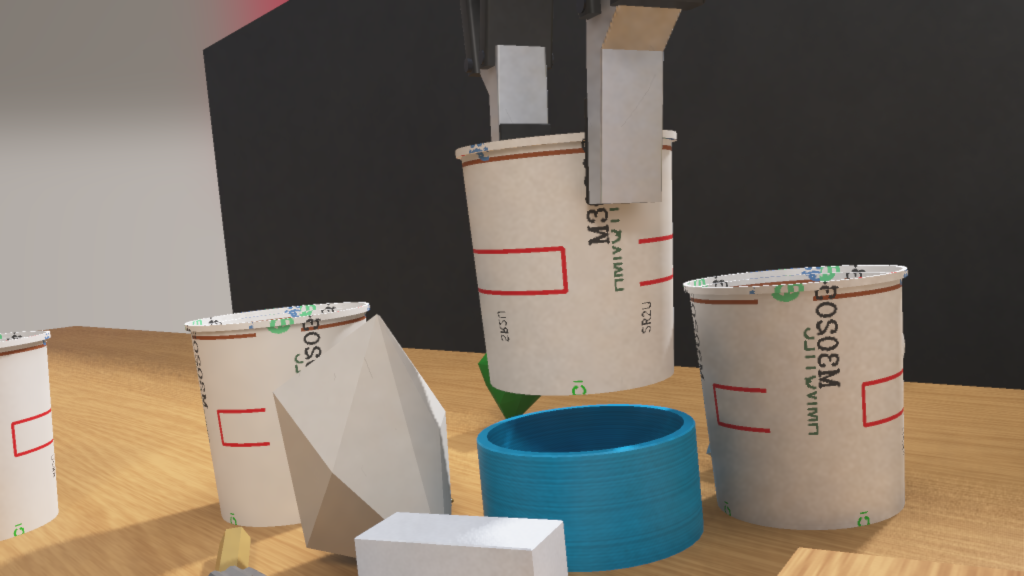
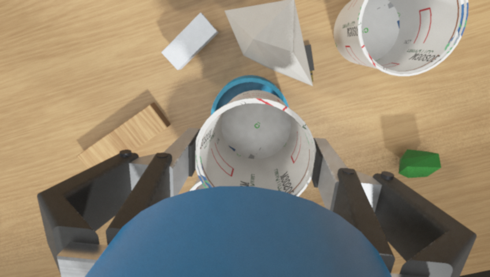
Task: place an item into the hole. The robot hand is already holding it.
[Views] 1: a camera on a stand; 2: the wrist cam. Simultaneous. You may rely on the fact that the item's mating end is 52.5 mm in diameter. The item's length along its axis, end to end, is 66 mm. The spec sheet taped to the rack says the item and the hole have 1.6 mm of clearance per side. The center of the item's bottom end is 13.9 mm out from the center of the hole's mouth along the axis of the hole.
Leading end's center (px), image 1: (581, 375)
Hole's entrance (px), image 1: (584, 426)
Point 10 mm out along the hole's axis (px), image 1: (581, 391)
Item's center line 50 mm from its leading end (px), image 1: (569, 201)
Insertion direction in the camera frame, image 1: [0.09, 0.99, 0.06]
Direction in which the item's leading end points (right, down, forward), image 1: [0.08, 0.99, 0.09]
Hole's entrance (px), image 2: (250, 118)
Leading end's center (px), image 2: (256, 126)
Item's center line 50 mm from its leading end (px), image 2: (254, 148)
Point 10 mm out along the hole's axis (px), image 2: (250, 121)
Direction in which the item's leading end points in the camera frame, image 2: [0.05, -0.30, 0.95]
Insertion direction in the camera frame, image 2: [0.02, -0.30, 0.95]
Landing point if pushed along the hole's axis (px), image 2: (255, 121)
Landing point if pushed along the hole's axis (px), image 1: (585, 422)

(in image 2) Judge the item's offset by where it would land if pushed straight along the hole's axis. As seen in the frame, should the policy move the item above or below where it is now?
Above

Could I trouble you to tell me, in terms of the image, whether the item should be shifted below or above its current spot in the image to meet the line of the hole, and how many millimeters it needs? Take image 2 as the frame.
Above, 2.8 mm

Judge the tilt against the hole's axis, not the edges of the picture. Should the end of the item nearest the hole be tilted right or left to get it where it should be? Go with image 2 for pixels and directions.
left

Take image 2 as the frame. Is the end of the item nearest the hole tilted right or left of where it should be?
right

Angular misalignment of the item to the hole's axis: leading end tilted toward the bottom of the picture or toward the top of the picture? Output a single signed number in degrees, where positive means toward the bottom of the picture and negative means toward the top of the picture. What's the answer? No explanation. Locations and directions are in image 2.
0

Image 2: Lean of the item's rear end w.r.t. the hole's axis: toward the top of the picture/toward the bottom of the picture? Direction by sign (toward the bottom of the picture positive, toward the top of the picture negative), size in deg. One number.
0

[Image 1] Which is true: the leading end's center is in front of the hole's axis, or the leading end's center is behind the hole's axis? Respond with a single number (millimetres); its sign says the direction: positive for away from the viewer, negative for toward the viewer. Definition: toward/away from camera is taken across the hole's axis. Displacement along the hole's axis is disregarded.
5.0

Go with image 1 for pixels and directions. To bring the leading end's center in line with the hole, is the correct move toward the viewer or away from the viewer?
Toward
